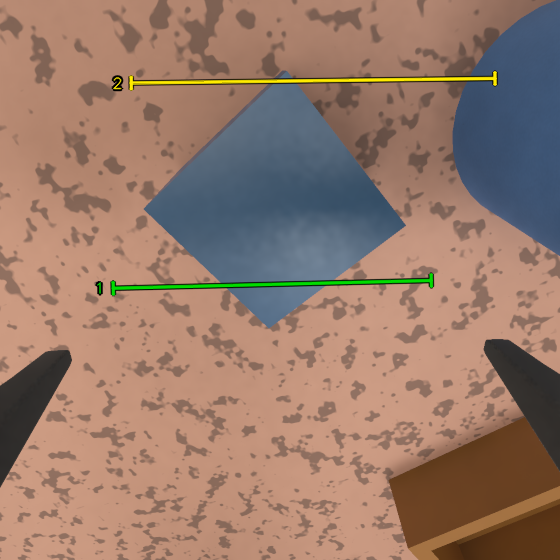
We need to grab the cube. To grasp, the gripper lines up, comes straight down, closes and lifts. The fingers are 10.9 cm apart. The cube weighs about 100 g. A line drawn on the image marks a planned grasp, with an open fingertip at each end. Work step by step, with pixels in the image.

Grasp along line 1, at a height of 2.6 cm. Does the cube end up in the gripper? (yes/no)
Open fingertips: [113, 288] and [431, 280]
Way in: clear.
The fingers overlap it by 2.3 cm from their tips.
They meet a corner or a slope.
That's too steep for friction to hold.
Answer: no
